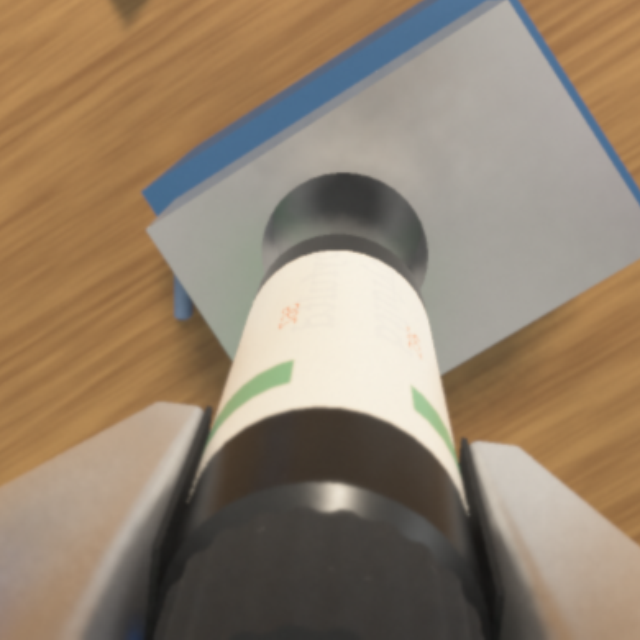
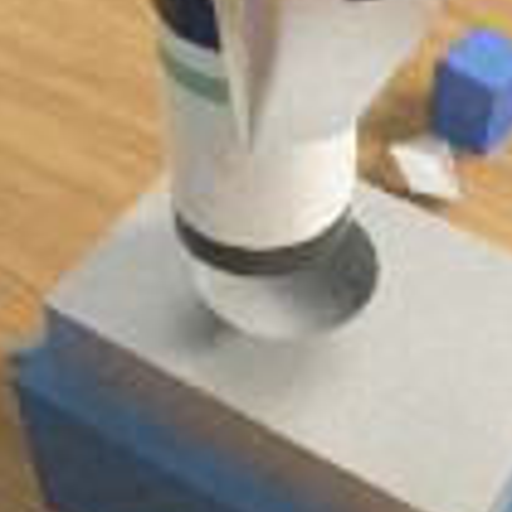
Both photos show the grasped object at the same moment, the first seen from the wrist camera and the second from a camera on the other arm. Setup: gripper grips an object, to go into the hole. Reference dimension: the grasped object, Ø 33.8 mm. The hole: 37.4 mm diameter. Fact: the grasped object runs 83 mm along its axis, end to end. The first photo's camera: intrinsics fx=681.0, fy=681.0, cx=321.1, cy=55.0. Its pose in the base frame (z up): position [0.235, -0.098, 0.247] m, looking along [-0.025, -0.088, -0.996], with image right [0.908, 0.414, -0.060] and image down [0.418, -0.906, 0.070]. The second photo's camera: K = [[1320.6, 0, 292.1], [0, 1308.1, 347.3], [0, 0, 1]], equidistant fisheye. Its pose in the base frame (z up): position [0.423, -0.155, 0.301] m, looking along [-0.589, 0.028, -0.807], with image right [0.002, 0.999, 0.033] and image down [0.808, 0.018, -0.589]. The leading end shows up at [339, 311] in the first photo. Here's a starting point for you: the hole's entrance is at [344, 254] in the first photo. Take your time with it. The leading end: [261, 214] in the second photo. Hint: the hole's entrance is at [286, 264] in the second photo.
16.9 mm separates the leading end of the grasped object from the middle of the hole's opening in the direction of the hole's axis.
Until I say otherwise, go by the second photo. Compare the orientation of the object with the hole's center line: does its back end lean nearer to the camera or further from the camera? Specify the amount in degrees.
1° nearer
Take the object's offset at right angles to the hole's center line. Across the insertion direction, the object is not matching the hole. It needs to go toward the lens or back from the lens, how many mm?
Back from the lens, 1.9 mm.
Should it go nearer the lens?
No
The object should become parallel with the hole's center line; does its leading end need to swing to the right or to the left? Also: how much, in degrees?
2° left
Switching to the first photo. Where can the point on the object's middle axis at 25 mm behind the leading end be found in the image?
[335, 384]
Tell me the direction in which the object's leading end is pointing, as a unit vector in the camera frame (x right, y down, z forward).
[0.05, -0.10, 0.99]
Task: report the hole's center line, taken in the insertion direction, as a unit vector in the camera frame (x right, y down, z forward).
[0.06, -0.07, 1.00]
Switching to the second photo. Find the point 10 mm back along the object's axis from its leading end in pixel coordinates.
[260, 179]
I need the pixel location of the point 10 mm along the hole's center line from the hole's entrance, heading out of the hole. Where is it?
[288, 231]
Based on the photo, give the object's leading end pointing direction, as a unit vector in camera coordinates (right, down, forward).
[0.00, 0.57, 0.82]
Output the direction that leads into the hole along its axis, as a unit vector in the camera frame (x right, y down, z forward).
[-0.03, 0.59, 0.81]
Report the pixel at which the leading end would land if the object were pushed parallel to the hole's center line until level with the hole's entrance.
[260, 270]
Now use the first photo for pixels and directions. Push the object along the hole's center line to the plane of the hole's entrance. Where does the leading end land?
[341, 278]
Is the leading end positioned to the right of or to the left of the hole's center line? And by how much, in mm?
0.1 mm left
